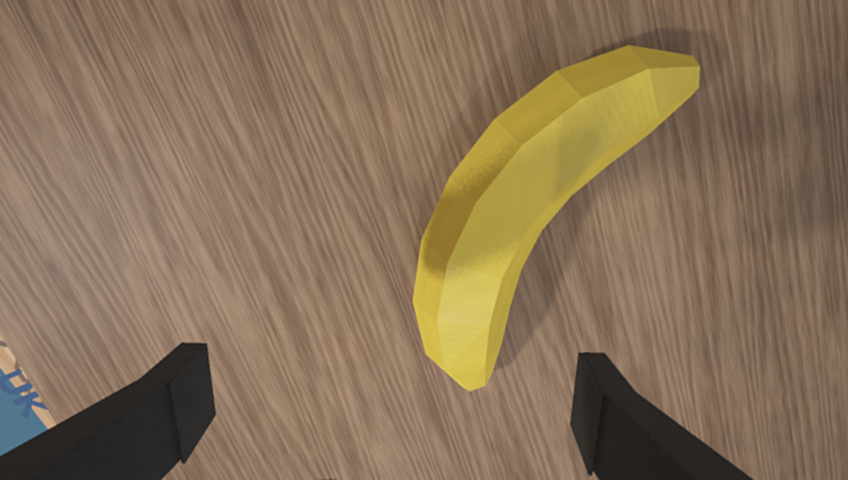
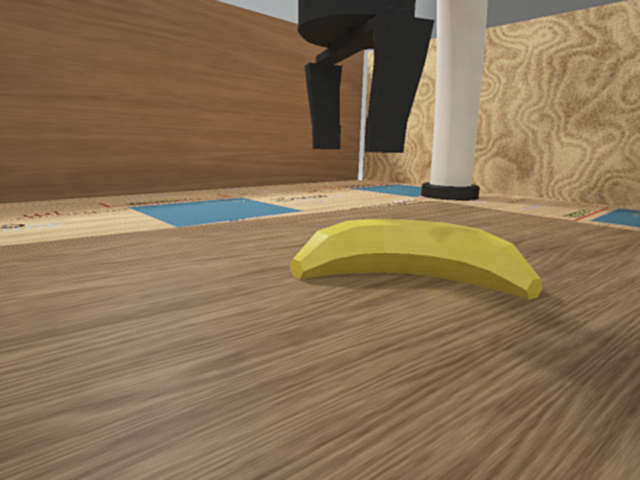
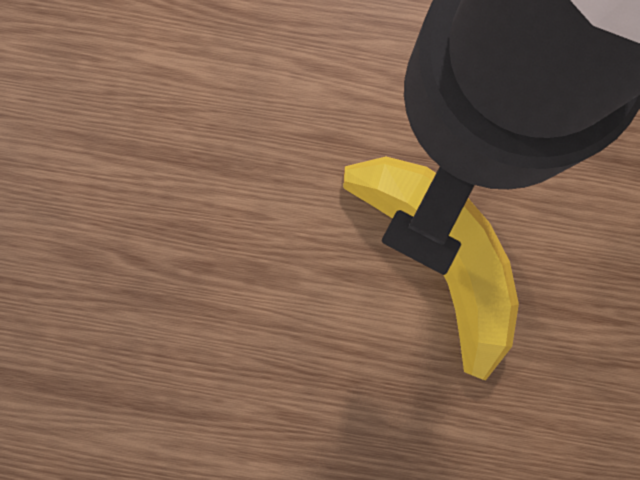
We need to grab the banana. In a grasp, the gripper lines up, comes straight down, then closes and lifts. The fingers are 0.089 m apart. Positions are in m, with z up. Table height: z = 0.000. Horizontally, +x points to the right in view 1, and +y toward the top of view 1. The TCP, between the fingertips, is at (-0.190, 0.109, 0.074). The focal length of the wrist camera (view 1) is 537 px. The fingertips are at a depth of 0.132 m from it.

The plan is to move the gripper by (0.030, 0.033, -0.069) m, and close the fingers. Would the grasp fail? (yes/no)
no
